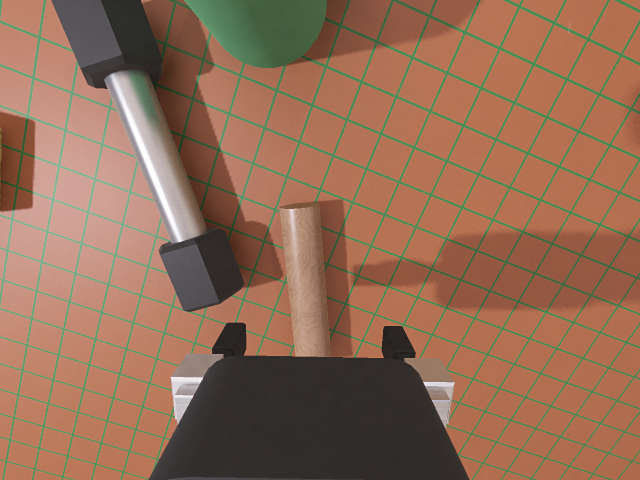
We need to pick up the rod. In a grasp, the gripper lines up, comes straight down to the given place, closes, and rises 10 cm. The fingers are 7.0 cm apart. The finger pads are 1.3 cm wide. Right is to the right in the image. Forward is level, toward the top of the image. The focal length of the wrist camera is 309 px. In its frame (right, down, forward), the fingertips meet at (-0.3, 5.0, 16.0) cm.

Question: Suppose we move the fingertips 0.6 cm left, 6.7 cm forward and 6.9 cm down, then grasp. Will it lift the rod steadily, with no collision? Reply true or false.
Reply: false

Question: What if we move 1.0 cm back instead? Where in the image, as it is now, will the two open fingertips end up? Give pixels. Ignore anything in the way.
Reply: (248, 353) and (381, 356)

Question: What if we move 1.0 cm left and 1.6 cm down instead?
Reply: (235, 321) and (359, 323)

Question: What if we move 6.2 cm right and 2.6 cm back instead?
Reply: (364, 380) and (493, 382)
